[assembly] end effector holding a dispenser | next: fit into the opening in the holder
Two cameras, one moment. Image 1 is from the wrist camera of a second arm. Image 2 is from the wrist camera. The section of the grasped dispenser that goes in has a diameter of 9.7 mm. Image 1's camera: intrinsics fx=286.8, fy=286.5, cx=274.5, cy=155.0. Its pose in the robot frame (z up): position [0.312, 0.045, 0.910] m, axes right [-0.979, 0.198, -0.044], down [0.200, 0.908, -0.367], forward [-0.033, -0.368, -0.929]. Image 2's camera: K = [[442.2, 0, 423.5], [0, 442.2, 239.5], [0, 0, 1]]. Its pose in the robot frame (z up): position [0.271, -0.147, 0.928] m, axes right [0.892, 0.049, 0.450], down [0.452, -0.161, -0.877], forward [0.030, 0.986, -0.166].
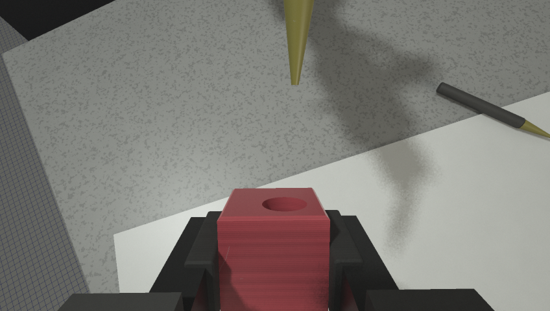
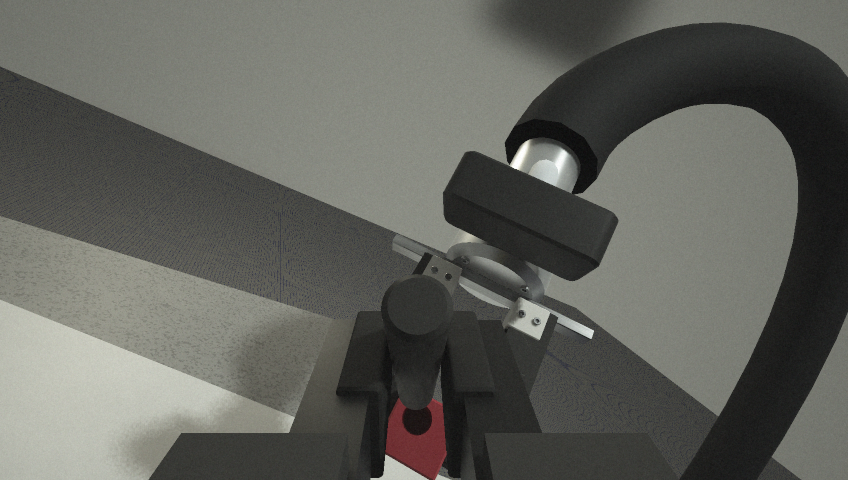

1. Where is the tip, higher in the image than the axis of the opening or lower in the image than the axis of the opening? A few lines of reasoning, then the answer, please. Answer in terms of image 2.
Tip at (415, 404), opening at (416, 418)
Gap along the axis ≈ 33.0 mm
Pushed straight in, it lands at (415, 407)
Its miss has a component of 11.1 px up in the image
Scale that way ≈ 2.5 px/mm
Offset = 11.1 / 2.5 = 4.4 mm
Answer: higher
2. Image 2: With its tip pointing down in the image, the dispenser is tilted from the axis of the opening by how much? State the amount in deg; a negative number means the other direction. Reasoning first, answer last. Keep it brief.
Tip at (415, 404)
50 mm back along its center line: (416, 378)
If it were straight, that would be at (416, 394)
The difference has a component of 16.4 px up in the image
At about 4.02 px/mm, that's 16.4 / 4.02 = 4.1 mm
Its rear end leans asin(4.1 / 50) = 5° that way, so its tip points down in the image
Answer: +5
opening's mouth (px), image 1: (284, 203)
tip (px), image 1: (294, 84)
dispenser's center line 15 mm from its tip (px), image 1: (297, 22)
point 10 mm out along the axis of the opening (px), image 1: (284, 169)
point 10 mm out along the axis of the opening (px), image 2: (417, 418)
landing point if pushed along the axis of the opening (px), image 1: (294, 207)
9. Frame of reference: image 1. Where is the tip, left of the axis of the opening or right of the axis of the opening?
right
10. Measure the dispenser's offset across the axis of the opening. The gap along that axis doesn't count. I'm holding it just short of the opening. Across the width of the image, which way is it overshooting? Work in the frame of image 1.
To the right.
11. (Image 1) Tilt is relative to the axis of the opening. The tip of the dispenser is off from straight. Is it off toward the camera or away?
away
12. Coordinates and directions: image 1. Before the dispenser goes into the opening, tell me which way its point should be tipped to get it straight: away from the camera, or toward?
Toward
